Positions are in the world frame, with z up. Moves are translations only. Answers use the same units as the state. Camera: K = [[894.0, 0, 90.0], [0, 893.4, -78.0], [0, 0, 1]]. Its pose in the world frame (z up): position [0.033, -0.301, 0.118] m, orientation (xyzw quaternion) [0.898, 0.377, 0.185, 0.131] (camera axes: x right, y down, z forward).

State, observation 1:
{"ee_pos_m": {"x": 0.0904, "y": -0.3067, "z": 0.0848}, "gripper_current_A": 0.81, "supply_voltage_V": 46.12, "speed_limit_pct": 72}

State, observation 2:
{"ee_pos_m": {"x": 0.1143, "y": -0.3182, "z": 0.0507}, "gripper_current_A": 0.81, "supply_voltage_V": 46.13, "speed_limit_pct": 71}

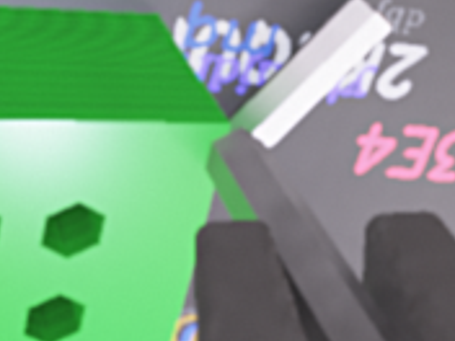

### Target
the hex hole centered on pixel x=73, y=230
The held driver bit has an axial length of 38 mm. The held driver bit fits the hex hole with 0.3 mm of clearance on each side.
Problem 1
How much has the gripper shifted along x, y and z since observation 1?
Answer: {"x": 0.0239, "y": -0.0115, "z": -0.0341}
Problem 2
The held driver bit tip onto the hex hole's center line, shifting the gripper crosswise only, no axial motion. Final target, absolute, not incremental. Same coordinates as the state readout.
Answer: {"x": 0.1066, "y": -0.3396, "z": 0.0507}
